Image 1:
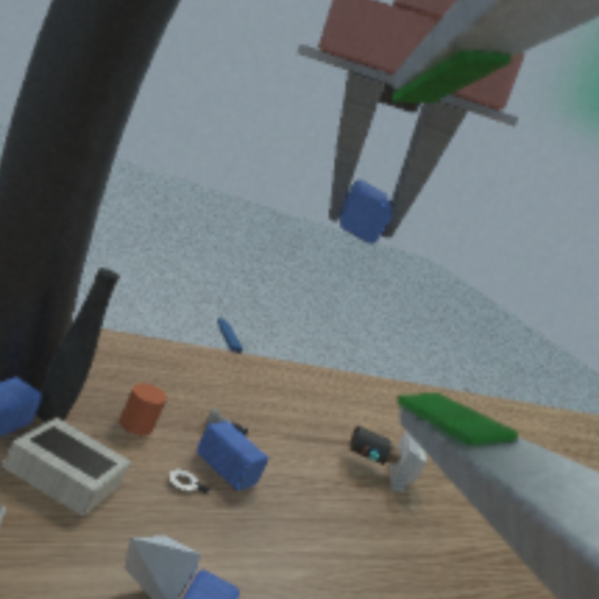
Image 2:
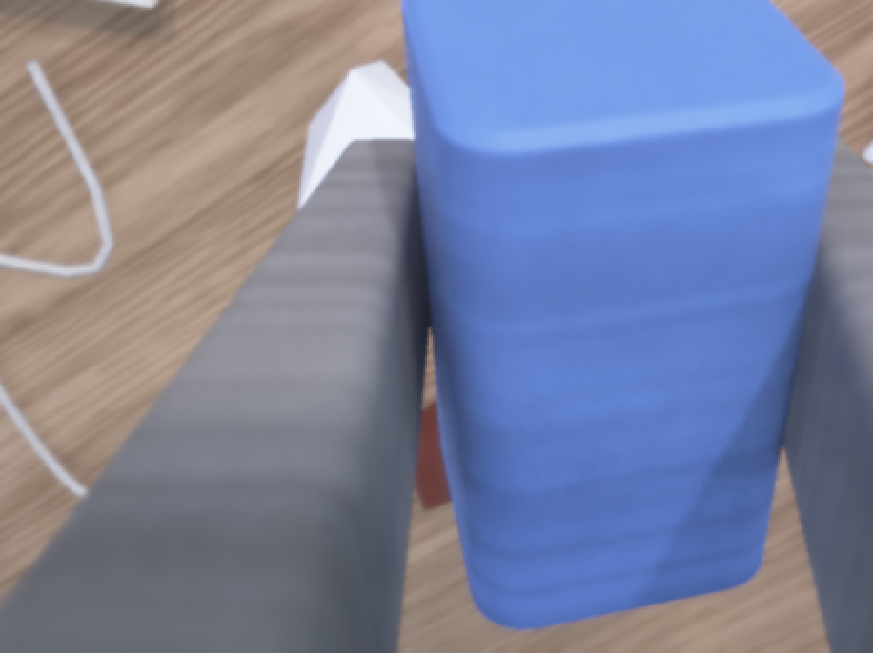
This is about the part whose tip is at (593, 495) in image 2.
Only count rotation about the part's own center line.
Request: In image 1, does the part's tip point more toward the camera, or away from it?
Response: Toward

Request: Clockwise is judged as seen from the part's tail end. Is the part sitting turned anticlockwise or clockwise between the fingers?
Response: Anticlockwise

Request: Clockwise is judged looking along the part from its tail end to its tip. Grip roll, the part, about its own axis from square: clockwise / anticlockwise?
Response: Anticlockwise

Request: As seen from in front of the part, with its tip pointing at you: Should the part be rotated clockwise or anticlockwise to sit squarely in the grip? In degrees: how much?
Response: 12 degrees anticlockwise

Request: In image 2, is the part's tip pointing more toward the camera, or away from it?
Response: Away

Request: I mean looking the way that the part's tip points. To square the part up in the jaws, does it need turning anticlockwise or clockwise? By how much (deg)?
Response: 12 degrees clockwise
